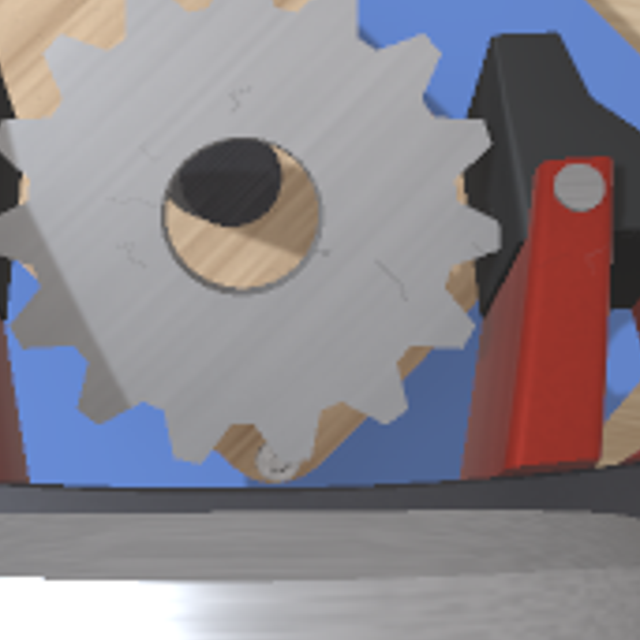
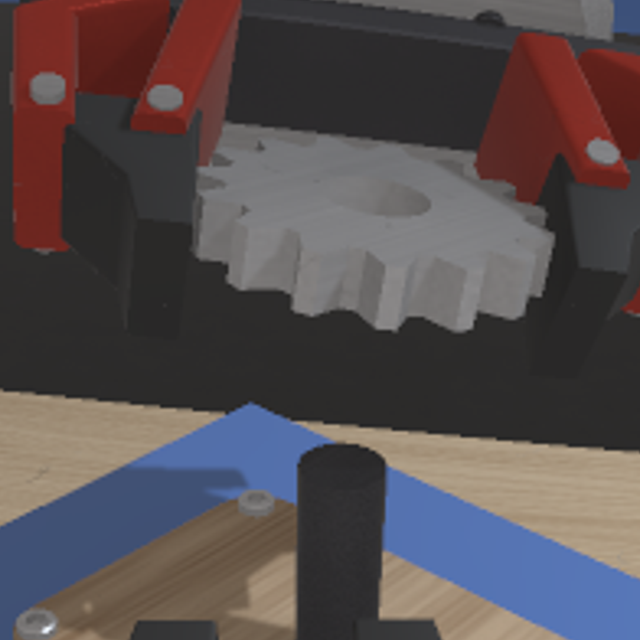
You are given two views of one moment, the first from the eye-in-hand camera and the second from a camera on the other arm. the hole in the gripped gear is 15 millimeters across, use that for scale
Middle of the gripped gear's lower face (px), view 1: (242,213)
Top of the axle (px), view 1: (231,177)
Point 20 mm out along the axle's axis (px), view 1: (252,177)
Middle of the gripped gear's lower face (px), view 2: (366,251)
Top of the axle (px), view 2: (342,465)
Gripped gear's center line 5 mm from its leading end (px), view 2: (372,217)
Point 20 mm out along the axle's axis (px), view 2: (347,339)
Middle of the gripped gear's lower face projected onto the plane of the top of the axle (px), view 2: (358,452)
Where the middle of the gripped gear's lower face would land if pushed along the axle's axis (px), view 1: (211,206)

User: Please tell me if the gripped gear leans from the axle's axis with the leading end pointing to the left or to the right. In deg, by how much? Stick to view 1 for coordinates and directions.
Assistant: Right, 7 degrees

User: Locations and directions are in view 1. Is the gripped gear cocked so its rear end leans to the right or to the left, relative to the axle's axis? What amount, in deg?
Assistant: Left, 7 degrees

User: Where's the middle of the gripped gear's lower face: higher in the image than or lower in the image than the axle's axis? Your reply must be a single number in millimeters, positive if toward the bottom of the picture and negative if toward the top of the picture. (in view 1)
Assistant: +4

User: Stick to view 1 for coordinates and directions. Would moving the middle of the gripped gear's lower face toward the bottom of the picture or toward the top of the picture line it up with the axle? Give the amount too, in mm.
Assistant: Up, 4 mm

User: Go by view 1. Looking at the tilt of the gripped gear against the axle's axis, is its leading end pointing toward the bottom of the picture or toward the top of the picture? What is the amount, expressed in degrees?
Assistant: 0 degrees

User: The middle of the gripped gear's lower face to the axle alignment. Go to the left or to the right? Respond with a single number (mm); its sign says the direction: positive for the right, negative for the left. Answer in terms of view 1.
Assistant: +3

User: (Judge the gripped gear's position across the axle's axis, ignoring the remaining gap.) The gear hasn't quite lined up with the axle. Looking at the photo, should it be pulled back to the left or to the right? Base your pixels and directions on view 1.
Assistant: It should be pulled back to the right.

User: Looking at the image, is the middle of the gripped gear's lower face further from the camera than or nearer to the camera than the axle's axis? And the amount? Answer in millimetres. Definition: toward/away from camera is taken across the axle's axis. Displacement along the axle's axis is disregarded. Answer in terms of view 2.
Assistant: Further, 4 mm
